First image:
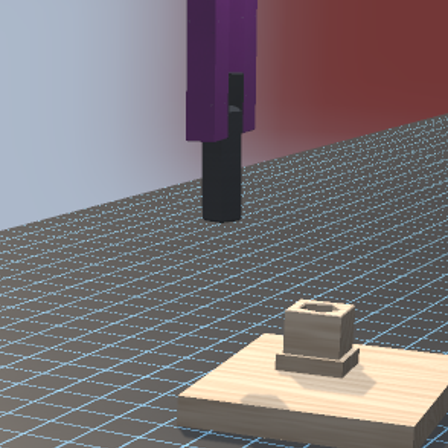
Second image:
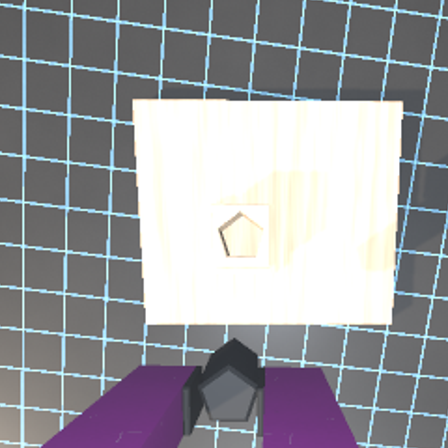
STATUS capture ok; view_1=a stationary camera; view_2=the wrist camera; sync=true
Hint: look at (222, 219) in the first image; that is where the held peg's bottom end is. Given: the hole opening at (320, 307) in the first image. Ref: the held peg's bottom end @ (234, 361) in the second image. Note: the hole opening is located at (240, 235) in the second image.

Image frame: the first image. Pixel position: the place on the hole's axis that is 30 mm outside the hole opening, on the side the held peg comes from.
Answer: (325, 222)
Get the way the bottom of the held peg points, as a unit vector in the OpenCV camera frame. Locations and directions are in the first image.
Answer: [0.00, 0.97, 0.24]
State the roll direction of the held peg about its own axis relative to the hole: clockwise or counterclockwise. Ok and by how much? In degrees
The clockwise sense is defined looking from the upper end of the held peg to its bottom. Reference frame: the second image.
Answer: Clockwise, 1.1°
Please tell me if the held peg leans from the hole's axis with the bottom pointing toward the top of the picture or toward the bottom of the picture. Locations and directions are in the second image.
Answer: Up
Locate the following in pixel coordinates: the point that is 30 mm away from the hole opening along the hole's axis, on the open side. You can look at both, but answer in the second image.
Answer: (234, 227)
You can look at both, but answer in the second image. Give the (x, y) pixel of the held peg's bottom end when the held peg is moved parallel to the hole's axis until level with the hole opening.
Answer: (239, 348)
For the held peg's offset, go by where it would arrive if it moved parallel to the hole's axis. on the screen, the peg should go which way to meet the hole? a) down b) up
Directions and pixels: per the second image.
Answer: b
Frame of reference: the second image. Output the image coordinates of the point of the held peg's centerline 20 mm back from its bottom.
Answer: (232, 376)
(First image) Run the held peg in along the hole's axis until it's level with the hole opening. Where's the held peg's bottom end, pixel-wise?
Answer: (219, 295)
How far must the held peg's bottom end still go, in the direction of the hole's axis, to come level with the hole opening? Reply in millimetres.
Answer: 27.2 mm
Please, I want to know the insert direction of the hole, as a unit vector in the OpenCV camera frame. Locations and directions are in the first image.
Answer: [-0.05, 0.97, 0.22]
